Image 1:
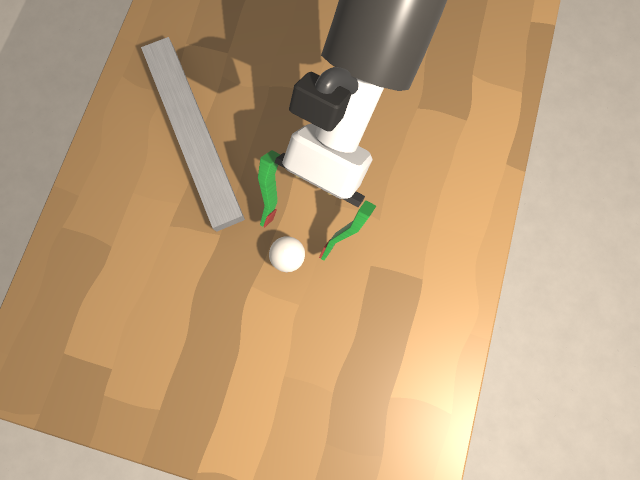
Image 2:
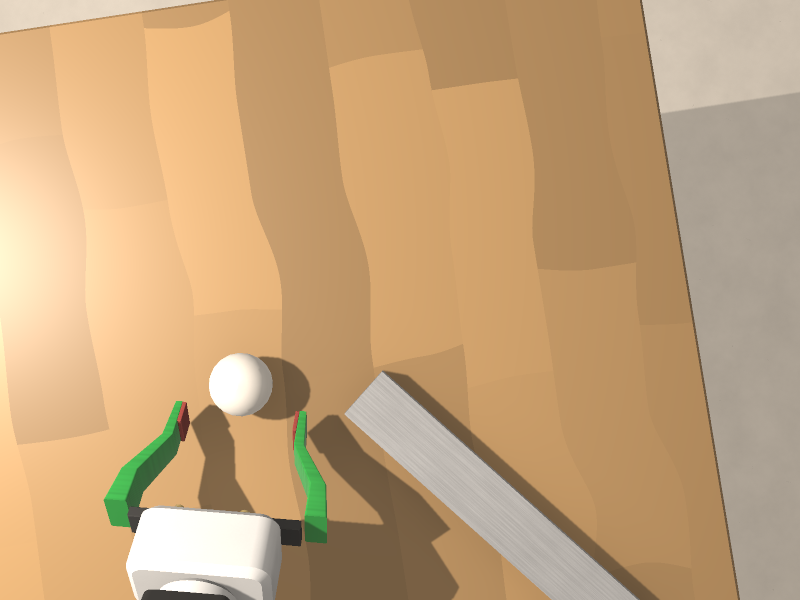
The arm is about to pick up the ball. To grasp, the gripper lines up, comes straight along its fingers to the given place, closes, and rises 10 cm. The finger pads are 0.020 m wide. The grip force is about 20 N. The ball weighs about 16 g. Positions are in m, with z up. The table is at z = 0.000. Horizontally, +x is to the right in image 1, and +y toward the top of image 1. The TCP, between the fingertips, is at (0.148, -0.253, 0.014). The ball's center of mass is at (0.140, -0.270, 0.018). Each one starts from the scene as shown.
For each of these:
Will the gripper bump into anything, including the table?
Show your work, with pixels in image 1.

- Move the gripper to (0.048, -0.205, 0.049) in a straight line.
Path of the gripper's tip: (295, 238) to (193, 183)
Height above the table: 0.014 m to 0.049 m
After 0.021 m, a finger hits the ball at (301, 248).
Answer: Yes.

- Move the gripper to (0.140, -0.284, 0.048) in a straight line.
Path of the gripper's tip: (295, 238) to (284, 262)
Height above the table: 0.014 m to 0.048 m
Nothing is in the way.
Answer: No.
